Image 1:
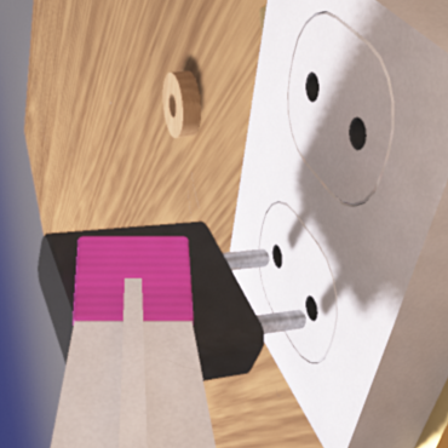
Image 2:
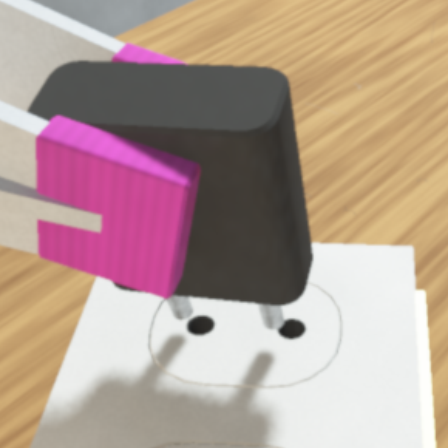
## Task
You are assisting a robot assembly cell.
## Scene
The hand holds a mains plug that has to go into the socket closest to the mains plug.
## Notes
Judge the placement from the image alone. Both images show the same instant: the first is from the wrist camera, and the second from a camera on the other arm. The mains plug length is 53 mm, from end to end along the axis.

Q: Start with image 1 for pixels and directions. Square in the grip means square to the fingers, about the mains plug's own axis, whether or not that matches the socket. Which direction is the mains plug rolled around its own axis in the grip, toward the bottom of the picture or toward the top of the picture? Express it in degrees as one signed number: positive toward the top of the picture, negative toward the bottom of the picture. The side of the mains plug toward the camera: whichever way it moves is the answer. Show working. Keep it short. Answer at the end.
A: Across its tip, its midline runs from [261, 251] to [306, 326]
Square in the fingers, that would run from [261, 252] to [306, 325]
So it's rolled about 1° toward the bottom of the picture
Final answer: -1
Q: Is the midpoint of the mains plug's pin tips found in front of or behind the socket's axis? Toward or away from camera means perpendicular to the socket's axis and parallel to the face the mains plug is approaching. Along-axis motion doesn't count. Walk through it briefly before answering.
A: Image 1: tip at [283, 287], socket at [293, 281]
Image 2: tip at [228, 317], socket at [245, 327]
Let g be the gap along the axis, d the offset away from image 1's camera, and s the offset downward in image 1
s ≈ 0.9 mm
In image 1 it looks 2.6 mm out along the axis: 0.91 g + 0.42 d = 2.6
In image 2 it looks -3.3 mm across the axis (right is positive): 0.84 d - 0.55 s = -3.3
Solving: g = 4.4 mm, d = -3.3 mm
Final answer: in front
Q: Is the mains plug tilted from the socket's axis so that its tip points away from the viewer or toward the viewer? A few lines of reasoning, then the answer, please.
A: If it were straight, the mains plug would be seen about 66° from end-on
It's seen about 57° from end-on
Its tail end leans 66 - 57 = 9° toward the viewer, so its tip points away from the viewer
Final answer: away
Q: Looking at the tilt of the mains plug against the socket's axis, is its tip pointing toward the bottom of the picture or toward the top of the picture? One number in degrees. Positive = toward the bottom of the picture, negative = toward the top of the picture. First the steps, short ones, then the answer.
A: Tip at [283, 287]
50 mm back along its center line: [74, 312]
If it were straight, that would be at [68, 324]
The difference has a component of 10.4 px toward the top of the picture
At about 4.78 px/mm, that's 10.4 / 4.78 = 2.2 mm
Its tail end leans asin(2.2 / 50) = 3° that way, so its tip points toward the bottom of the picture
Final answer: +3
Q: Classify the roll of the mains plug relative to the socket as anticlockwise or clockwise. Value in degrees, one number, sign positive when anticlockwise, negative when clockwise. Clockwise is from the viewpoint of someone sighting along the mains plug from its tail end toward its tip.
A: -8
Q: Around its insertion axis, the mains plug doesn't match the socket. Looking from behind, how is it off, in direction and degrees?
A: Clockwise by 8°
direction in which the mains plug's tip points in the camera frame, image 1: [0.93, -0.10, 0.36]
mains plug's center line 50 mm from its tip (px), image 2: [161, 110]
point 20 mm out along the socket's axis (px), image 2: [237, 253]
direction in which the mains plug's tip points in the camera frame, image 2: [0.10, 0.57, 0.82]
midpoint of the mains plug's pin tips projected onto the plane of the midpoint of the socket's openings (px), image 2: [230, 332]
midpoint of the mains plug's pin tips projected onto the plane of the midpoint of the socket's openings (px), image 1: [300, 284]
